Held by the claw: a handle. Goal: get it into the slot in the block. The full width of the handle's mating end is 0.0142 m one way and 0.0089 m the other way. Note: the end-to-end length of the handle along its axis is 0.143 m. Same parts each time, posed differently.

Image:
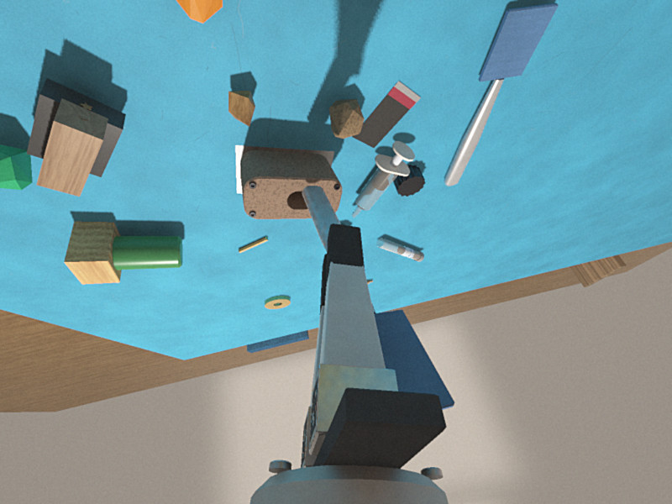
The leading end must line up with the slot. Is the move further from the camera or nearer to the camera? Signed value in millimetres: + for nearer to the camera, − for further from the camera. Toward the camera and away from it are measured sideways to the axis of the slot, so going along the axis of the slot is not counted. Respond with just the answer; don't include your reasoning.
-9.1

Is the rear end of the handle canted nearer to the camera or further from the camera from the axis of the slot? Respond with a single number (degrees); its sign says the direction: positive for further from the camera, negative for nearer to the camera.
-2

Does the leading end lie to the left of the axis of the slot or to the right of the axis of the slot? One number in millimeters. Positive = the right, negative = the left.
9.1
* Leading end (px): x=311, y=189
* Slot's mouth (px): x=301, y=200

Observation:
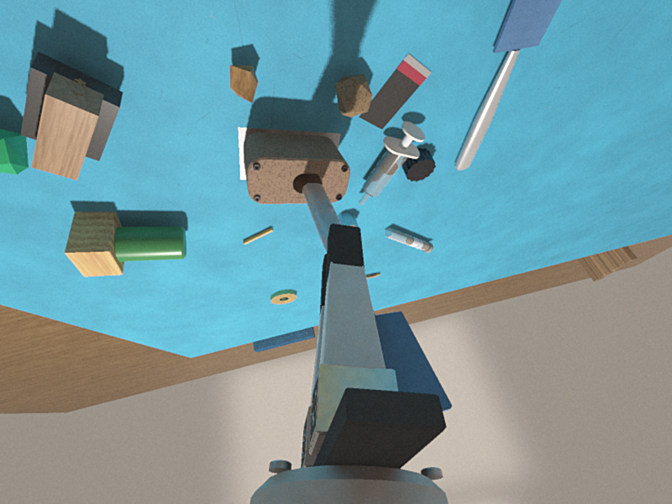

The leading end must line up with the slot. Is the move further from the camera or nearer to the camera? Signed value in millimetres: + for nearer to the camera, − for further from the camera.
0.7

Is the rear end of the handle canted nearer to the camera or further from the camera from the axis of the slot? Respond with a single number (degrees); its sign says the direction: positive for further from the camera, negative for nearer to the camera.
0

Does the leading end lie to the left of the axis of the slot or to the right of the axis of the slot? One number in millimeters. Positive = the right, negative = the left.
1.6
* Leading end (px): x=311, y=186
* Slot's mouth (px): x=307, y=183

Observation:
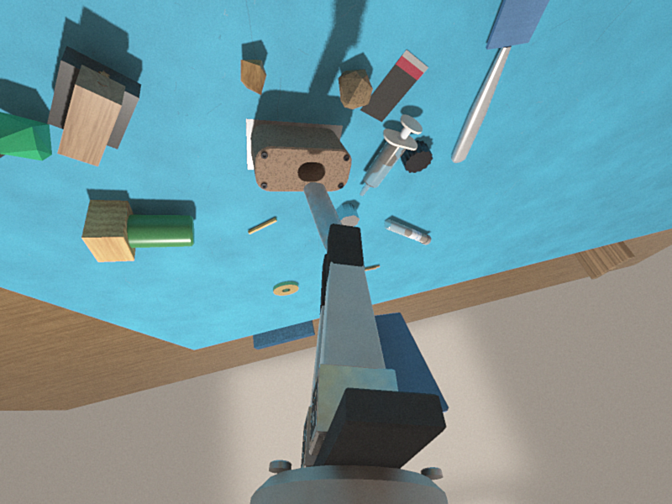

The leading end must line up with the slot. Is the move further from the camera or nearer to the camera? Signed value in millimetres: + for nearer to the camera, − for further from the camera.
-1.9

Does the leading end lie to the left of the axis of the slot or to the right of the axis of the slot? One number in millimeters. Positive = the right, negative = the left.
-3.0
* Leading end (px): x=313, y=186
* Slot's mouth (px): x=311, y=172

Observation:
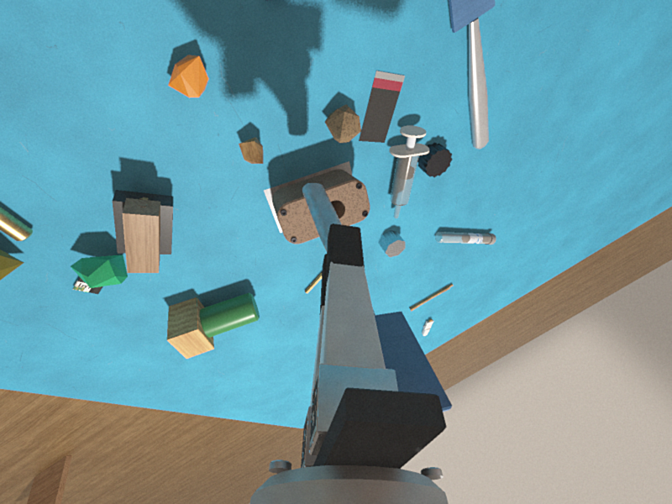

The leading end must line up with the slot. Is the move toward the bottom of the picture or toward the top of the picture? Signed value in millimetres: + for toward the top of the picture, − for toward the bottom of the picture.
-20.9

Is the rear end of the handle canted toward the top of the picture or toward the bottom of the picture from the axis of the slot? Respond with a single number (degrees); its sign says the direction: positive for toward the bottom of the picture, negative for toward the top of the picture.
16

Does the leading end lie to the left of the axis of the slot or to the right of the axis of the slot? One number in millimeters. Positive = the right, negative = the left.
-15.7
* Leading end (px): x=311, y=186
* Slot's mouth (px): x=332, y=211

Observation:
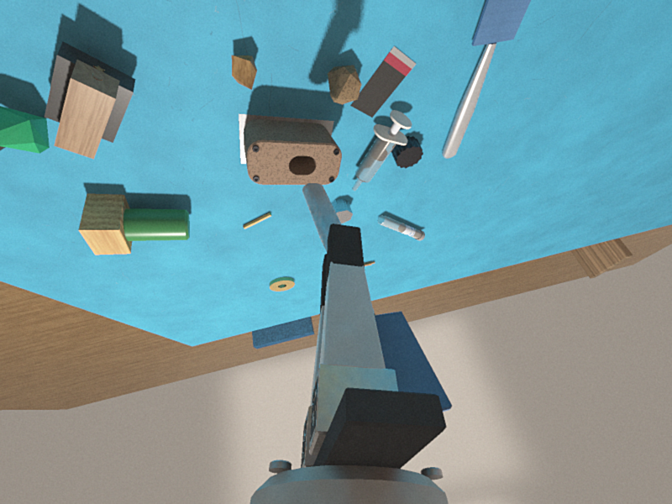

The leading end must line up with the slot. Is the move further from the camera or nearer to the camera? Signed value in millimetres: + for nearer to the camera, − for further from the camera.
0.0

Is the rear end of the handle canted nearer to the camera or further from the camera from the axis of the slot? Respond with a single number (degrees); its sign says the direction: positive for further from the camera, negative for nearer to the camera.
0

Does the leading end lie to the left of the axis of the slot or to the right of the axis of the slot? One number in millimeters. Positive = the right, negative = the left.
0.0
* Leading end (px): x=311, y=186
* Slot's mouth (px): x=302, y=165

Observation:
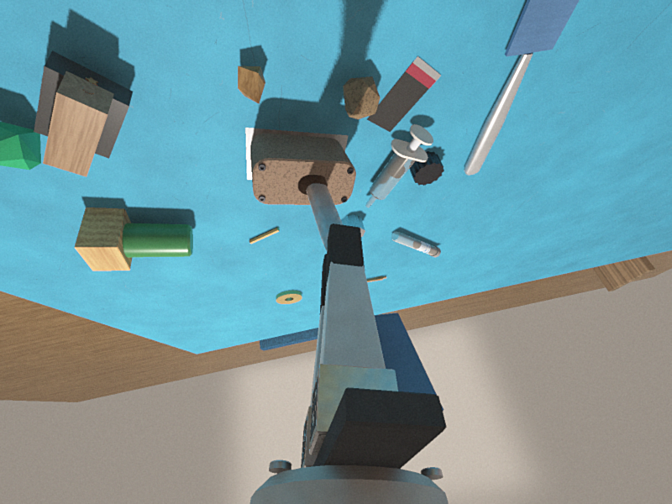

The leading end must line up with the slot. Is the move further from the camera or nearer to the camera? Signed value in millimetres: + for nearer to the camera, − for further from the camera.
1.0

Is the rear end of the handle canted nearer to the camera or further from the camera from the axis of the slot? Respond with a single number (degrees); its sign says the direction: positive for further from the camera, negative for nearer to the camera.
0

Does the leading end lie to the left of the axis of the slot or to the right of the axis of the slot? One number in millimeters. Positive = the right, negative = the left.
1.4
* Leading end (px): x=316, y=187
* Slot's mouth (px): x=313, y=185

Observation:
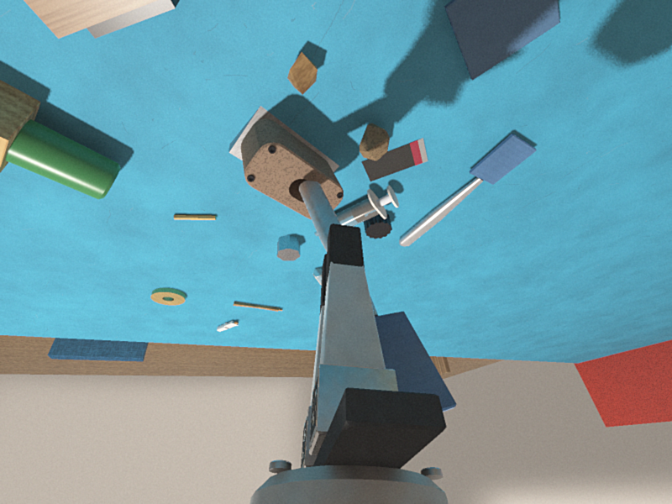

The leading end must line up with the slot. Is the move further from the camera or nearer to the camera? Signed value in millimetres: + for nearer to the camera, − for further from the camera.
-3.9

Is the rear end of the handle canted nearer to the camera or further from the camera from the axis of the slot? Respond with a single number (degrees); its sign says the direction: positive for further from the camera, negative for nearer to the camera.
2

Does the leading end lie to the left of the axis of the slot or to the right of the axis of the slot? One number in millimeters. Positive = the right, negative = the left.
4.6
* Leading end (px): x=308, y=184
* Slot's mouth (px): x=303, y=191

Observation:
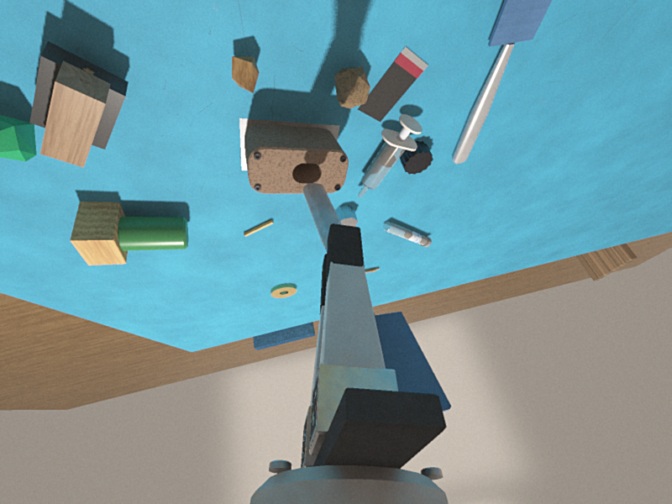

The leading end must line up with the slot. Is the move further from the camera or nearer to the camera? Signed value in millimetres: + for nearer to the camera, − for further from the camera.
2.4

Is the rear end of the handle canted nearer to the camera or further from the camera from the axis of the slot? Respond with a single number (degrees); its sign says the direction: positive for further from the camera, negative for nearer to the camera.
0
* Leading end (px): x=312, y=186
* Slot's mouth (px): x=307, y=173
